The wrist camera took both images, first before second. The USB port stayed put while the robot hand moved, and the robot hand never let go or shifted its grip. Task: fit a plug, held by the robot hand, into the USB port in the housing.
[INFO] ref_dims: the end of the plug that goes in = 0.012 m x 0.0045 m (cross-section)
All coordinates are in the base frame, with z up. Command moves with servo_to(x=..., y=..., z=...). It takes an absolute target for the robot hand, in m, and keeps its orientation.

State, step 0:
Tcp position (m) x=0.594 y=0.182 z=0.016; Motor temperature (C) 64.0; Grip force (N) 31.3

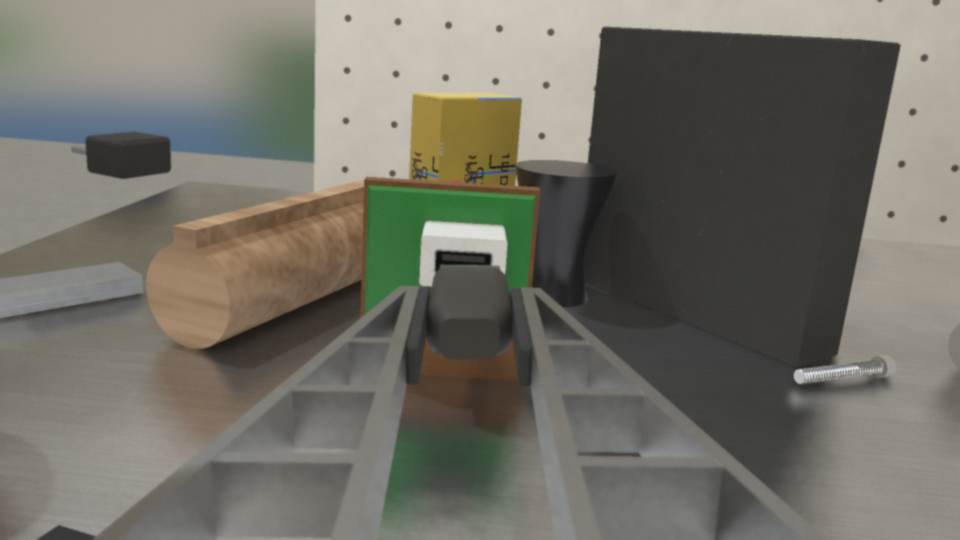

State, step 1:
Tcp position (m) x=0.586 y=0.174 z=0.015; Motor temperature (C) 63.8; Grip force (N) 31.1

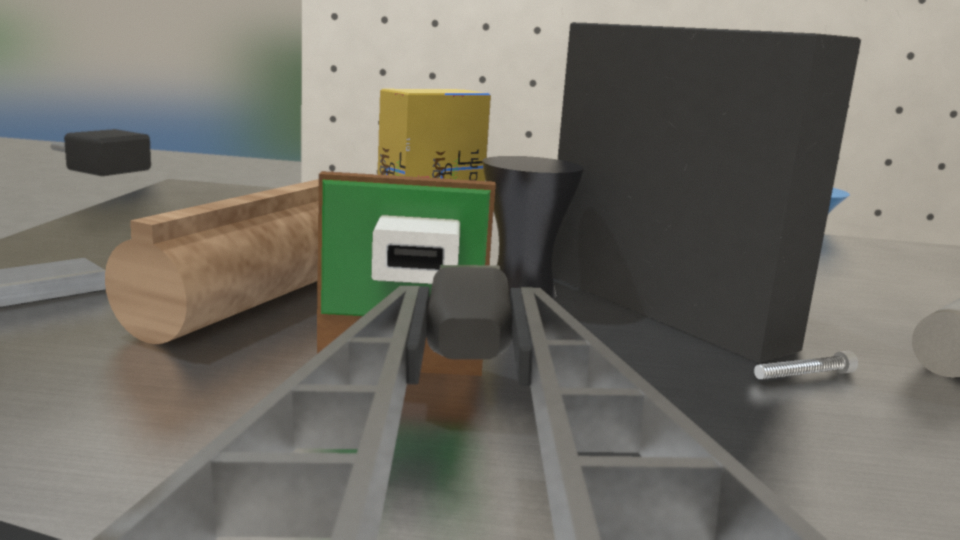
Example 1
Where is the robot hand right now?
x=0.586 y=0.174 z=0.015

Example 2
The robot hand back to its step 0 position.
servo_to(x=0.594, y=0.182, z=0.016)
